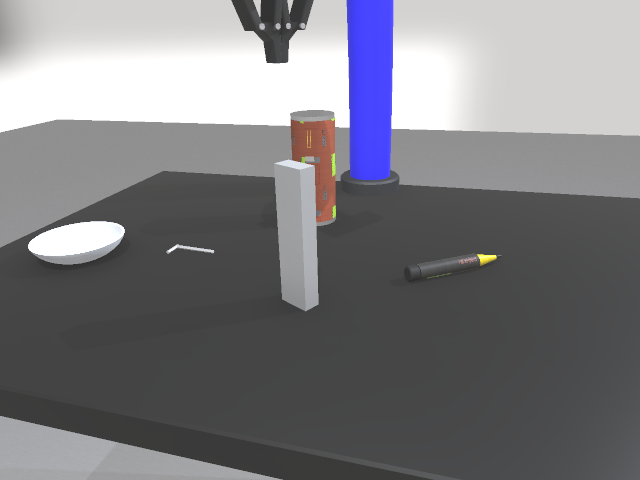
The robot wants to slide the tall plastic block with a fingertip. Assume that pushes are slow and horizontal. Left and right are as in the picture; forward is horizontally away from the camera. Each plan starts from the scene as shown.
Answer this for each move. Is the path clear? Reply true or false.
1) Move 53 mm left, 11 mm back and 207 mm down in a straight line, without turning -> false
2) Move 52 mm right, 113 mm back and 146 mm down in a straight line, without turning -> false
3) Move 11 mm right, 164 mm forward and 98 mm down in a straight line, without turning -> false
